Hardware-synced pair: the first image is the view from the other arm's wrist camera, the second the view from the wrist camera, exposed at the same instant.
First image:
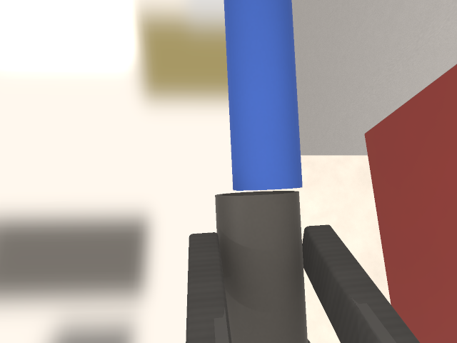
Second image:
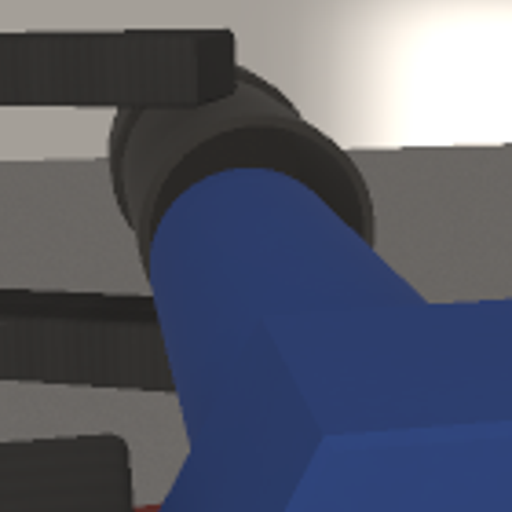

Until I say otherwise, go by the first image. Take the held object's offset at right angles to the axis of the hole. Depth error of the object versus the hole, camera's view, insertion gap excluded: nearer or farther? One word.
nearer
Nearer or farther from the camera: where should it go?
farther
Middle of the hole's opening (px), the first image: [256, 193]
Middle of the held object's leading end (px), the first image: [267, 188]
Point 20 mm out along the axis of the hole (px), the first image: [253, 128]
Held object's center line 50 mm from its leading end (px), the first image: [258, 28]
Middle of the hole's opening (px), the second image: [258, 233]
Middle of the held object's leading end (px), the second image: [247, 265]
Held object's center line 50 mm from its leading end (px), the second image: [336, 419]
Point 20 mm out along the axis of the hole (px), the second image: [286, 275]
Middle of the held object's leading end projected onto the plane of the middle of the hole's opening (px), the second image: [246, 262]
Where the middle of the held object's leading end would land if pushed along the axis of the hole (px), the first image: [267, 192]
